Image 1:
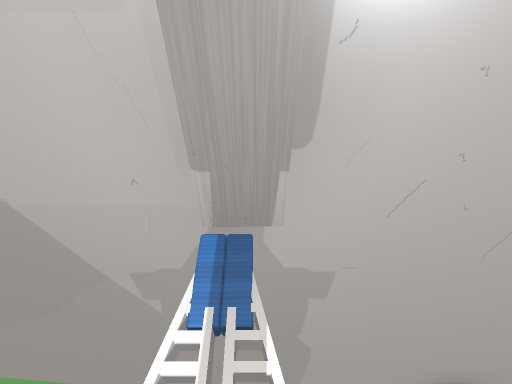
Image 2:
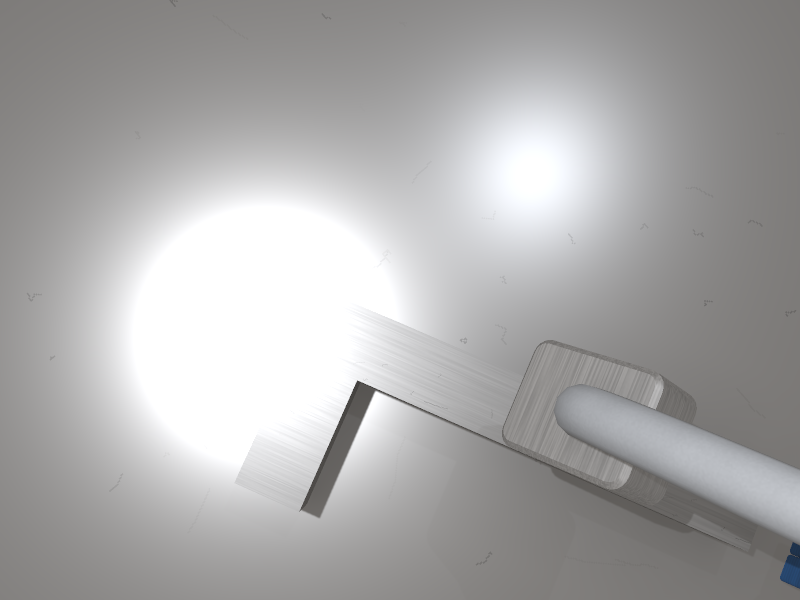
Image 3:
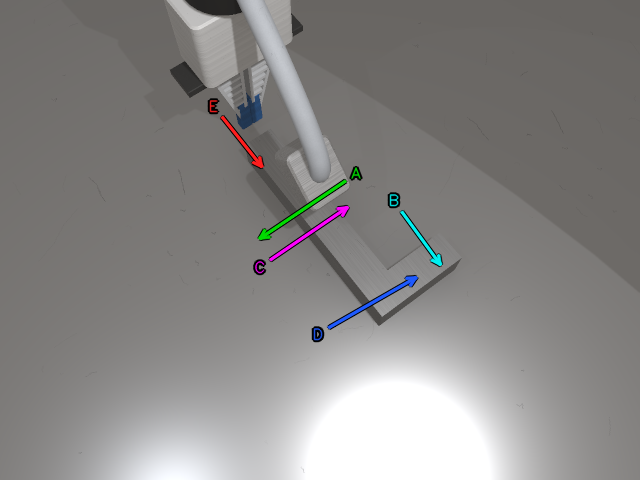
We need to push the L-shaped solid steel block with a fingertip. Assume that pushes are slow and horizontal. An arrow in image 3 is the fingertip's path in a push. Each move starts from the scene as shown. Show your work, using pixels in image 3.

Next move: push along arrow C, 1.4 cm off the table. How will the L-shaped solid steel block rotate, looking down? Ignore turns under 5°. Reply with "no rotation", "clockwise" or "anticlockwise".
Center of mass: (344, 234)
Path: (270, 259) to (346, 207)
Looking along the push, its line passes 1.6 cm left of the center of mass.
Pushing on the left turns it clockwise.
Answer: clockwise

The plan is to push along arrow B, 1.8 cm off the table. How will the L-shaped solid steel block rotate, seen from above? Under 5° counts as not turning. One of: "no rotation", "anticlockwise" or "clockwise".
Center of mass: (344, 234)
Path: (402, 212) to (440, 264)
Looking along the push, its line passes 4.5 cm left of the center of mass.
Pushing on the left turns it clockwise.
Answer: clockwise
